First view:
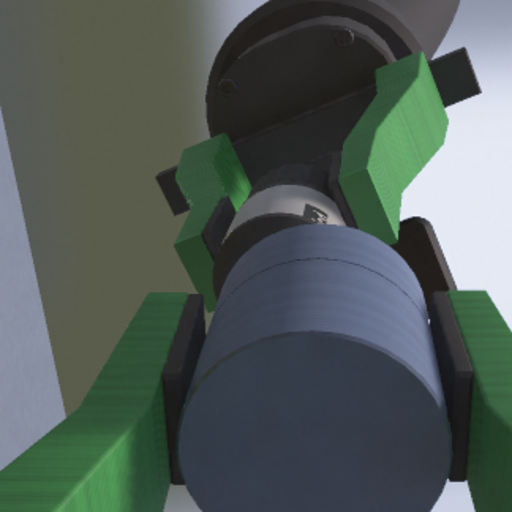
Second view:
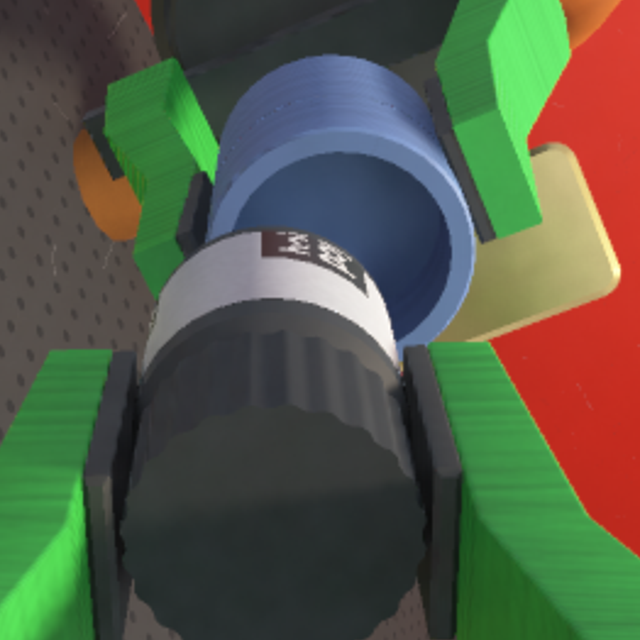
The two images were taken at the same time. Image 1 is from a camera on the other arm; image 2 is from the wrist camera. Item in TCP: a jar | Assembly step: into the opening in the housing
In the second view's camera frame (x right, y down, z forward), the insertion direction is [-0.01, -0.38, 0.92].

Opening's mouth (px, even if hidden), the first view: x=321, y=320
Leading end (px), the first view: x=280, y=287
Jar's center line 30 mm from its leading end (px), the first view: x=296, y=224
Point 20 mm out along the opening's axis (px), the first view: x=325, y=263
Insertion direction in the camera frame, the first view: [-0.02, 0.37, -0.93]
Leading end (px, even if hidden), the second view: x=269, y=329
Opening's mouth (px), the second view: x=340, y=257
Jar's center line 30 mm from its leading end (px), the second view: x=273, y=496
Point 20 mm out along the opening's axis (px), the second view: x=349, y=341
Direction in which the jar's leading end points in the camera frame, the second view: [-0.02, -0.35, 0.93]
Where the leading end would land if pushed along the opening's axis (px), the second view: x=271, y=263
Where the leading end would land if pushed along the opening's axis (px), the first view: x=272, y=335
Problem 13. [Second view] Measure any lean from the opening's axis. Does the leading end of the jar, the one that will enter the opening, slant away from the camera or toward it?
away
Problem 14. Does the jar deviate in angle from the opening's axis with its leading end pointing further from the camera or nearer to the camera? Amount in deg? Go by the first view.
Nearer, 1°
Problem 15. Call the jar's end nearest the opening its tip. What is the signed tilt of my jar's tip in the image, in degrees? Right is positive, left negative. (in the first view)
-2°
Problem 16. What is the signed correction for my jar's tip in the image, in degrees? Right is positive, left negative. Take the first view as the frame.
2°
